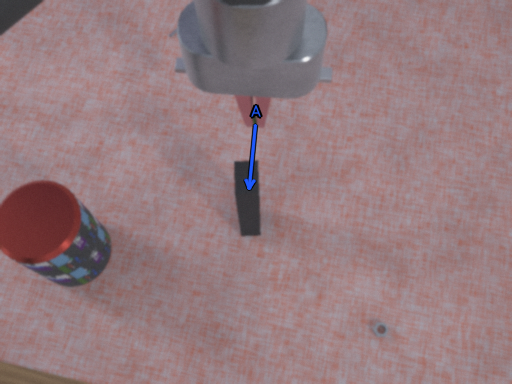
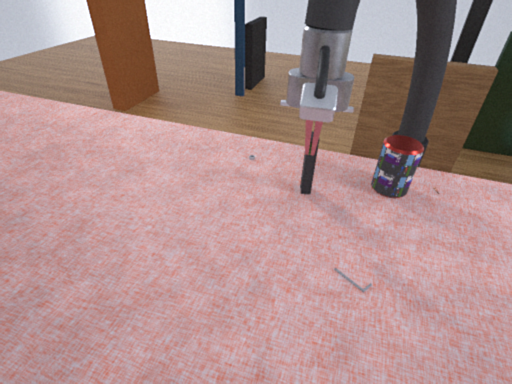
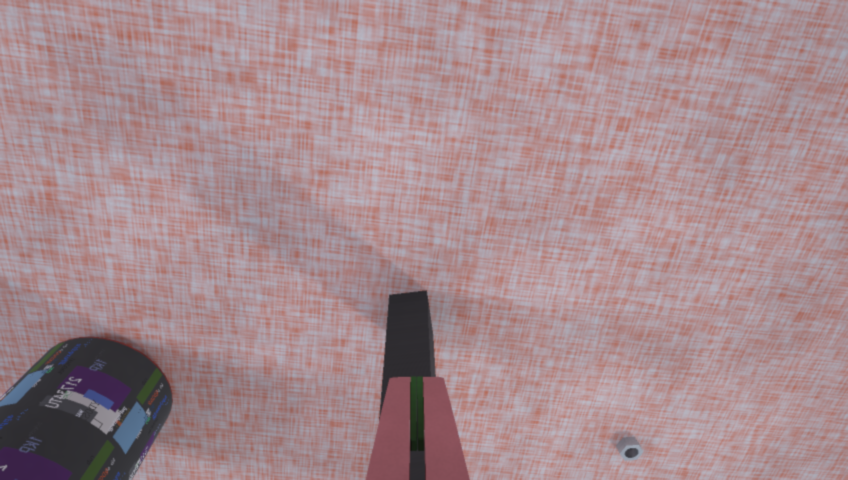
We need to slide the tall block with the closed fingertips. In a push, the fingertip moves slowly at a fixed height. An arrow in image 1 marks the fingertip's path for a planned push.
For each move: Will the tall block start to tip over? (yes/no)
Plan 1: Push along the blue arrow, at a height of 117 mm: yes
